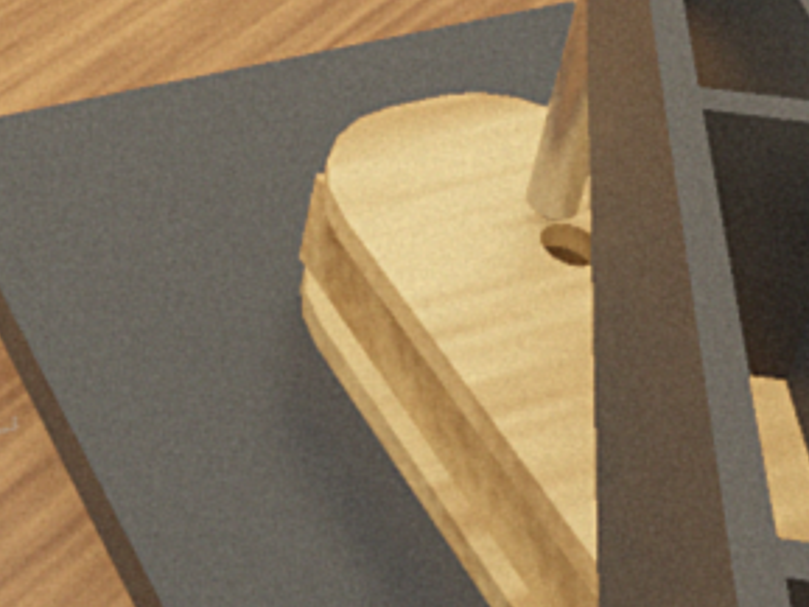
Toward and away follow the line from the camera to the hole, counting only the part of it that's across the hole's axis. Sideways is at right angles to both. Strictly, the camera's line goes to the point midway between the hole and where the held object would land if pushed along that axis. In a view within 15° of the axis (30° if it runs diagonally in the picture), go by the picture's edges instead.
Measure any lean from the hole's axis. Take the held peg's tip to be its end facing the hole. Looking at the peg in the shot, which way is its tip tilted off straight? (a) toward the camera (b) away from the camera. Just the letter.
a
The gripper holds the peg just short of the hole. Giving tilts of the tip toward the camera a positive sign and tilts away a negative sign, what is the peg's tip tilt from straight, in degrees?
+4°
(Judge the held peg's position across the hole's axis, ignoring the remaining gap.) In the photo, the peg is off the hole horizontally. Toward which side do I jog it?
The right side
